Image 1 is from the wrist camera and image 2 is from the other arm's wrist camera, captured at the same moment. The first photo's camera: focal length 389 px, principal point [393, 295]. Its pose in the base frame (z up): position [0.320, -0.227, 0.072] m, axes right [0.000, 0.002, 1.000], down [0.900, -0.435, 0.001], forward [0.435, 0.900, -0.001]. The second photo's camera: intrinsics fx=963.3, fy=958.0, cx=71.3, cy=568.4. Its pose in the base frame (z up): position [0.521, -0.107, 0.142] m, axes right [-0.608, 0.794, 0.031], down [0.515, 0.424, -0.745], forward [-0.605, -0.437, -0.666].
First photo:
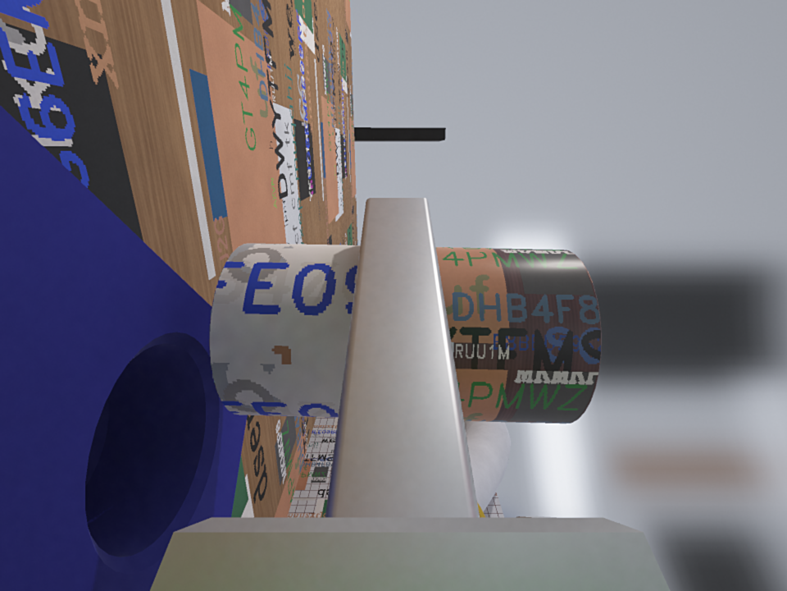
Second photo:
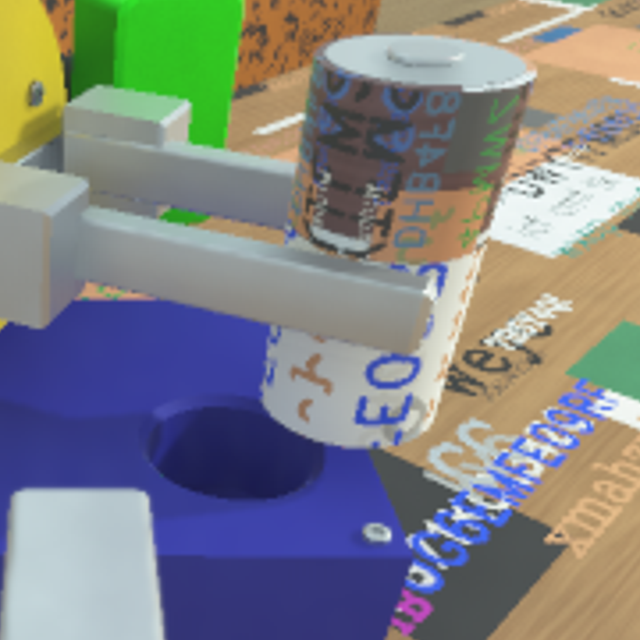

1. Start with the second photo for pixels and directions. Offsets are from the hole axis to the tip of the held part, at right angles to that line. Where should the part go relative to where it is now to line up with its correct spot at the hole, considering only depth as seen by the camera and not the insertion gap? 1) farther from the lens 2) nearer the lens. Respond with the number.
2
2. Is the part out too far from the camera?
Yes
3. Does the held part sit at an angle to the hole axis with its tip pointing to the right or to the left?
Right
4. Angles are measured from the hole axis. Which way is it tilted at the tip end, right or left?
right
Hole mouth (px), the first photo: [170, 440]
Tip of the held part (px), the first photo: [248, 327]
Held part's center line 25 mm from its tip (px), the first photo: [374, 330]
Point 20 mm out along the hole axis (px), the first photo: [285, 440]
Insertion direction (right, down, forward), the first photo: [-1.00, 0.00, 0.00]
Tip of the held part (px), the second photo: [346, 401]
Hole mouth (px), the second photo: [231, 443]
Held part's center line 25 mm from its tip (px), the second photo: [373, 280]
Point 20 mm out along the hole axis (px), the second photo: [246, 354]
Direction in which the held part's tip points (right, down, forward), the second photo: [-0.01, 0.75, 0.66]
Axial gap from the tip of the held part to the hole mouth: 10.2 mm
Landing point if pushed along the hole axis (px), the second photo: [334, 444]
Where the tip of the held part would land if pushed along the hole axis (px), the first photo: [197, 327]
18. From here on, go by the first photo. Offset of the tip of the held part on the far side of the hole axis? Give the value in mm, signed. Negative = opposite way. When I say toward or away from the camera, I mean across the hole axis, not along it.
4.8
